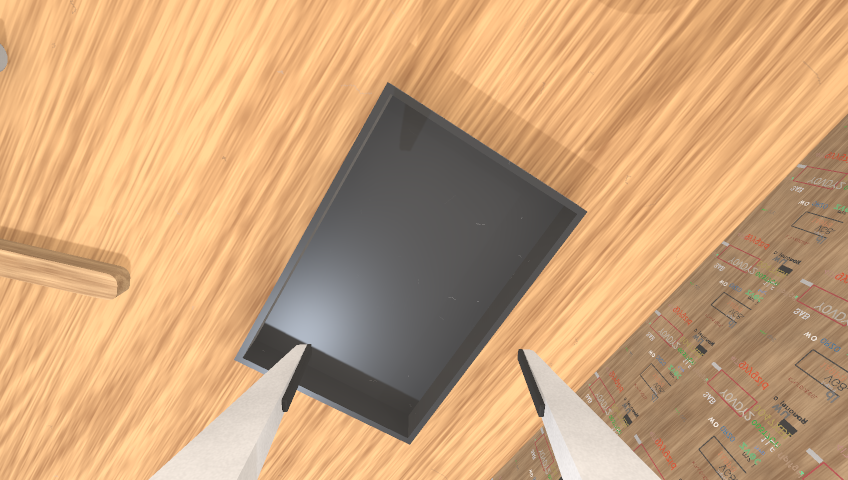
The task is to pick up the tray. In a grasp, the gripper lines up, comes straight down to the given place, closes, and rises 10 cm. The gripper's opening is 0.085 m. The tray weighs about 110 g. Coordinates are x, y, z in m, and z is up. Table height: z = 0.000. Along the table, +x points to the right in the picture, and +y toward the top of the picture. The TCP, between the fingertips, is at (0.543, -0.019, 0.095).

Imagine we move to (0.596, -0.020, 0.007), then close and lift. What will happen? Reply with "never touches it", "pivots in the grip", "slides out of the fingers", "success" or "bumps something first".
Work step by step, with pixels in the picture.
Open fingertips: (433, 270) and (572, 273)
Their height above the table: 0.007 m
Way in: clear.
The fingers overlap it by 0.017 m from their tips.
Width at the pads: 0.006 m
Once gripped, the pads press on it about 20° from head-on.
Weight: about 110 g
Center of mass: (401, 277), 0.074 m horizontally from the middle of where it's gripped
That's more twist than the pads can resist.
Answer: pivots in the grip

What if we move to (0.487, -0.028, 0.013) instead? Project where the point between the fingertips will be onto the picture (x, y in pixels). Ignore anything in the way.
(324, 288)

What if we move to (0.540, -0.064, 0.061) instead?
(410, 389)

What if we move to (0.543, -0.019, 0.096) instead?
(415, 353)

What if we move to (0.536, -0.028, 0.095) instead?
(397, 371)

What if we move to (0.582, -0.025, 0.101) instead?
(511, 372)

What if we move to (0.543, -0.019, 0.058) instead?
(416, 309)
